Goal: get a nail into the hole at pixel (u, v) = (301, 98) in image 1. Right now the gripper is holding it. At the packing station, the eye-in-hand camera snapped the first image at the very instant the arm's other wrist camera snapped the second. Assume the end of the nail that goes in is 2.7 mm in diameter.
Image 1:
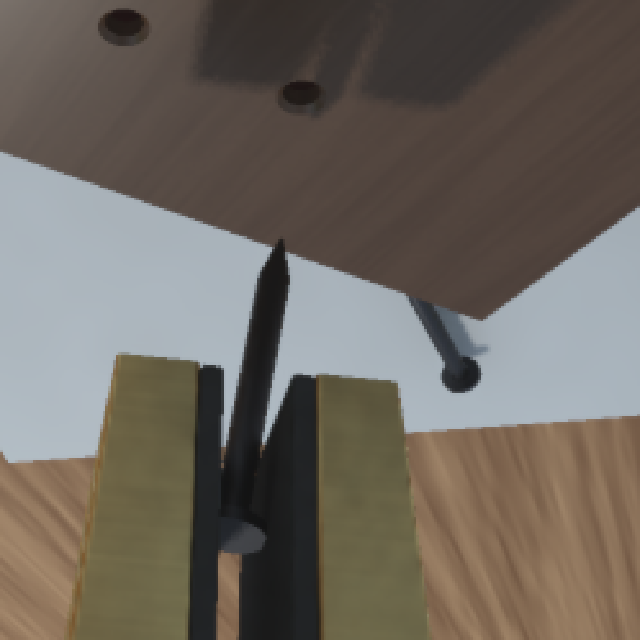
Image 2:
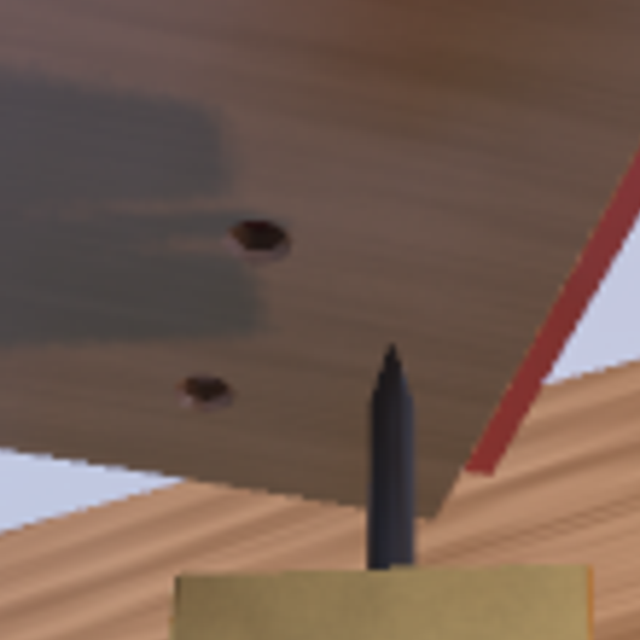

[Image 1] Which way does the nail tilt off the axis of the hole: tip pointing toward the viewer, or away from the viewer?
away
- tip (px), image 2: (391, 346)
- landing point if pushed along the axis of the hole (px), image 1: (281, 160)
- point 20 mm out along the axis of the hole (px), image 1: (301, 301)
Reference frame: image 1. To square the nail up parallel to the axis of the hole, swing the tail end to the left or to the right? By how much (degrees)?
right, 8°
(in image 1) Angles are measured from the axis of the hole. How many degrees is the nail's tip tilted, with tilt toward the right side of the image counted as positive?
8°
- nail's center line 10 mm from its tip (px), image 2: (392, 501)
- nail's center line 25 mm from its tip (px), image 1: (233, 499)
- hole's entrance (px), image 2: (258, 242)
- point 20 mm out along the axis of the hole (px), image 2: (242, 518)
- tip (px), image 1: (281, 239)
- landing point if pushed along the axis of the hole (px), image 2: (393, 235)
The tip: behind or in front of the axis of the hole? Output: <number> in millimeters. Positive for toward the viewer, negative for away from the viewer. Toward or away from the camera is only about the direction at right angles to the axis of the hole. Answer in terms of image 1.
-8.0
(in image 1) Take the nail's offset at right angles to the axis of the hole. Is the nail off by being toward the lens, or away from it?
Away from the lens, 8.0 mm.
